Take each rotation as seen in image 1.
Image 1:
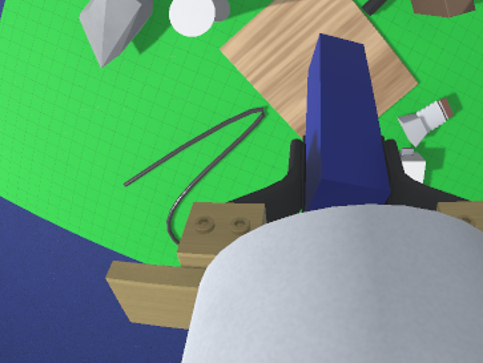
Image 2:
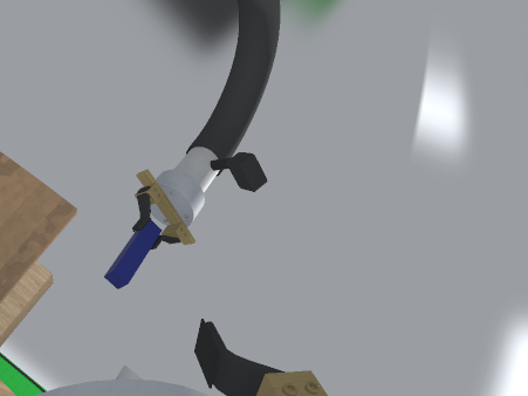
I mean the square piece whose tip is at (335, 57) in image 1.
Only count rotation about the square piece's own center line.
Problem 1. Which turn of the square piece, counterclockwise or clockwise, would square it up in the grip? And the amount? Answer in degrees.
counterclockwise, 15°
